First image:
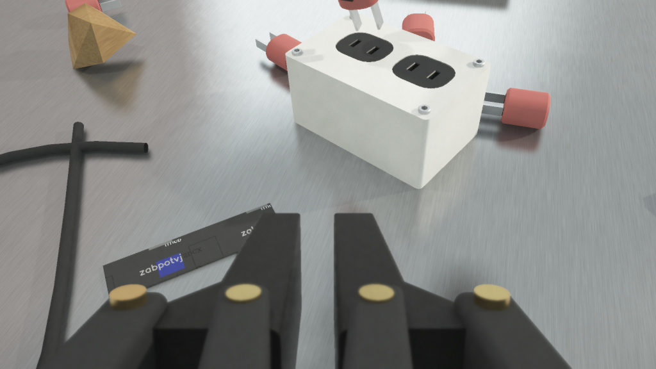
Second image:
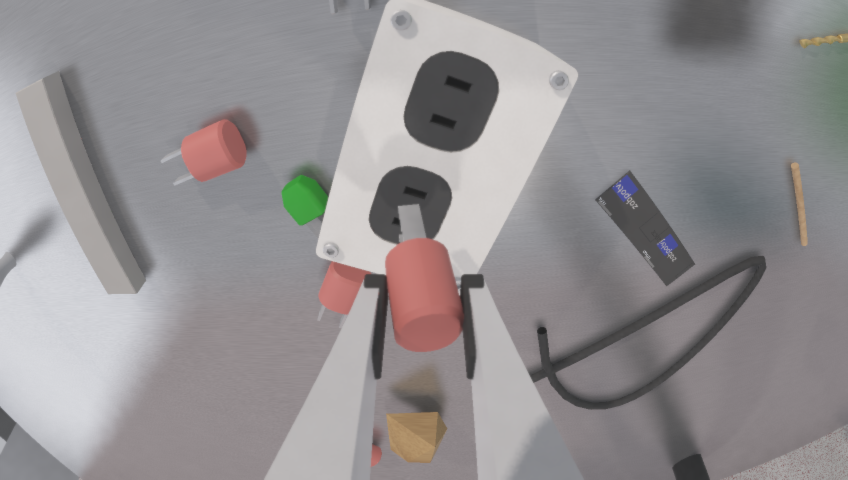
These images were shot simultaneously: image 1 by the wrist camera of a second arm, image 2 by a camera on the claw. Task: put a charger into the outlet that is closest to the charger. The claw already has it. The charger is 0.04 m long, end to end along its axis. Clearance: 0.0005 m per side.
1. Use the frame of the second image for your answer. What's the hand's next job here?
Swing the charger's tail end 10 degrees left and 13 degrees towards the camera, pivoting on its tip. Twist it 19 degrees clockwise, as seen from its tail end. Shift the charger 3.2 mm away from the camera. Then guide it straight in.
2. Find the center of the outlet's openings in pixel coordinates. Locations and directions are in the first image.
(364, 46)
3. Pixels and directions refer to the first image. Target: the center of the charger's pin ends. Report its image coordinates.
(369, 27)
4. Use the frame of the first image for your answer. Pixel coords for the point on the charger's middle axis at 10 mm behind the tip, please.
(364, 11)
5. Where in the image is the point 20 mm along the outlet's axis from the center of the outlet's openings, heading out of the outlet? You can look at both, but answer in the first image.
(364, 12)
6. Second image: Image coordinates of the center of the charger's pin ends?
(408, 220)
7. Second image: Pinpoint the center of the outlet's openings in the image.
(409, 209)
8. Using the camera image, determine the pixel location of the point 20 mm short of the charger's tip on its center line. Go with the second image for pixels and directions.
(418, 271)
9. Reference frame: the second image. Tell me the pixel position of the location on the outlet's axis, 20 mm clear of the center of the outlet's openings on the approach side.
(407, 243)
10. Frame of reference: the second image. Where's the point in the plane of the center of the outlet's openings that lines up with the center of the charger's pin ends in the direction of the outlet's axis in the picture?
(409, 200)
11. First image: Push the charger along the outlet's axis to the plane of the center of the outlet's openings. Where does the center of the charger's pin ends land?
(369, 47)
